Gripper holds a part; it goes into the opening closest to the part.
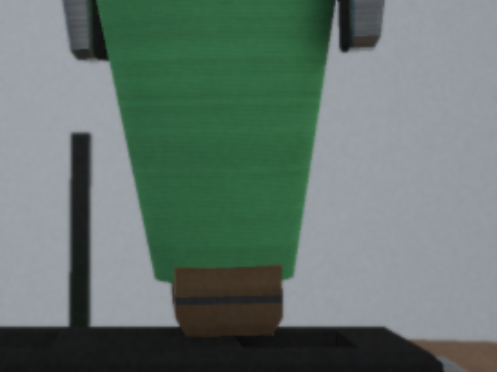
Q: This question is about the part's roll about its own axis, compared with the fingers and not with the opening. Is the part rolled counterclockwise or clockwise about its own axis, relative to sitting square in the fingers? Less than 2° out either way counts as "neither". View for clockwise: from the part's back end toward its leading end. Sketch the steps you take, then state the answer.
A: Across its leading end, its midline runs from (183, 327) to (267, 325)
Square in the fingers, that would run from (184, 323) to (268, 329)
So it's rolled about 16° counterclockwise
Answer: counterclockwise
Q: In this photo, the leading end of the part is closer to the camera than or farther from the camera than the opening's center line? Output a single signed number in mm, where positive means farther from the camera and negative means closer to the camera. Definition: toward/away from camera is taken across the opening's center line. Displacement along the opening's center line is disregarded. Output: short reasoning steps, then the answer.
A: Leading end at (225, 326), opening at (291, 339)
Gap along the axis ≈ 0.9 mm
Pushed straight in, it lands at (225, 331)
Its miss has a component of 5.3 px farther from the camera
Scale that way ≈ 1.14 px/mm
Offset = 5.3 / 1.14 = 4.6 mm
Answer: 4.6
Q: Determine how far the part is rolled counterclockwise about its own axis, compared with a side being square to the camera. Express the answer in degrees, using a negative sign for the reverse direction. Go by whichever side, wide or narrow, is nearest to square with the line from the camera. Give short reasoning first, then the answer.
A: Across its leading end, its midline runs from (183, 327) to (267, 325)
Square to the camera, that would run from (183, 325) to (268, 326)
So it's rolled about 7° counterclockwise
Answer: 7
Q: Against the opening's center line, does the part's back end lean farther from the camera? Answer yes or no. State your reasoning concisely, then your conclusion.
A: Leading end at (225, 326)
50 mm back along its center line: (217, 47)
If it were straight, that would be at (220, 51)
The difference has a component of 5.6 px closer to the camera
At about 1.03 px/mm, that's 5.6 / 1.03 = 5.4 mm
Its back end leans asin(5.4 / 50) = 6° that way, so its leading end points farther from the camera
Answer: no
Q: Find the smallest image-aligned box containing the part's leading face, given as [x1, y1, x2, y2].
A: [181, 316, 273, 336]
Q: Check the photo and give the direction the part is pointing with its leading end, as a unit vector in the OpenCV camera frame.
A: [0.02, 1.00, -0.05]
